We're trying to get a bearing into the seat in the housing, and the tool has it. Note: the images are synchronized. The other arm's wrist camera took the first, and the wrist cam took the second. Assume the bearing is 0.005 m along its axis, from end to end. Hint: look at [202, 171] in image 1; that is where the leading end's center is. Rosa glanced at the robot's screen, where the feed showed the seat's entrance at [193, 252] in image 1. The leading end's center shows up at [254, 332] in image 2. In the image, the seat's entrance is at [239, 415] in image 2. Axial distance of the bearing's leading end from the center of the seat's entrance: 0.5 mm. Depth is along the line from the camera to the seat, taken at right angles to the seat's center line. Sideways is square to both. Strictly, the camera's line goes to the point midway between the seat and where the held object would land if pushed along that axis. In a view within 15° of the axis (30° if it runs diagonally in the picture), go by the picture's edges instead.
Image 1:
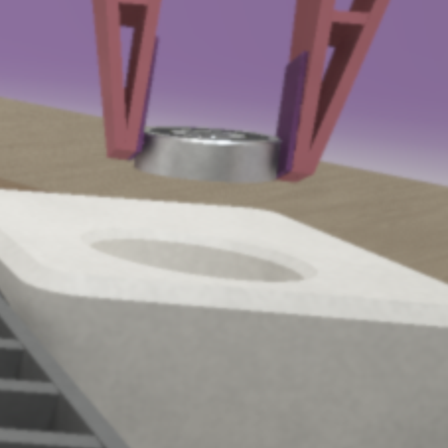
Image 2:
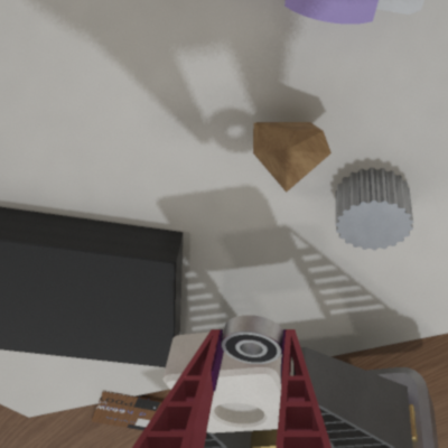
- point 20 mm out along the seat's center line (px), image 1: [231, 39]
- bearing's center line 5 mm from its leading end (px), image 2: [251, 347]
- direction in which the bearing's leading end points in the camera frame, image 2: [0.08, -0.69, 0.72]
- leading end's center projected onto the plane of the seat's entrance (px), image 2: [254, 330]
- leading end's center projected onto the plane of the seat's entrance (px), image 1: [202, 175]

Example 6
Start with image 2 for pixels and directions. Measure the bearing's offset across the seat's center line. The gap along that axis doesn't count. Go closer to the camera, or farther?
Farther.

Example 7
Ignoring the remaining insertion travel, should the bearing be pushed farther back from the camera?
Yes.
